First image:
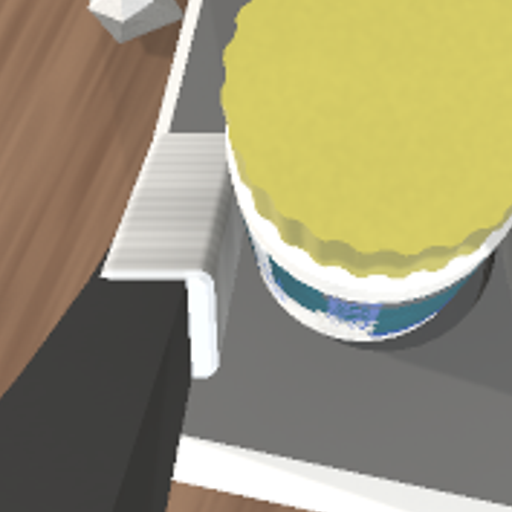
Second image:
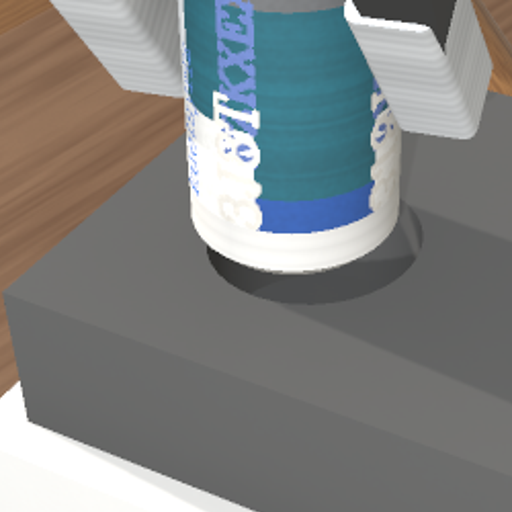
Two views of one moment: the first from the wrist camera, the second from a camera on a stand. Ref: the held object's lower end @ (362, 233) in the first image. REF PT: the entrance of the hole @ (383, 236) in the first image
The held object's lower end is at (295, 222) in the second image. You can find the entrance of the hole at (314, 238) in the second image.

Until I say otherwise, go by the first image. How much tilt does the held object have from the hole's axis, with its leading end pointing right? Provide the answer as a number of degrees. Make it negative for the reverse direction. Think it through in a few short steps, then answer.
Leading end at (362, 233)
50 mm back along its center line: (386, 121)
If it were straight, that would be at (361, 123)
The difference has a component of 24.8 px right
At about 13.37 px/mm, that's 24.8 / 13.37 = 1.9 mm
Its top leans asin(1.9 / 50) = 2° that way, so its leading end points left
Answer: -2
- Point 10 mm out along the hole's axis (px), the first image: (384, 221)
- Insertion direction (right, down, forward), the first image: [0.00, 0.25, 0.97]
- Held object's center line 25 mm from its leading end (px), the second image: (292, 34)
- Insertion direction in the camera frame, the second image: [0.06, 0.73, 0.69]
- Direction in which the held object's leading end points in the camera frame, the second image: [0.02, 0.72, 0.69]
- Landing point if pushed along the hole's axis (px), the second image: (295, 234)
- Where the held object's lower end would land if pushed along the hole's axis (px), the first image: (362, 235)
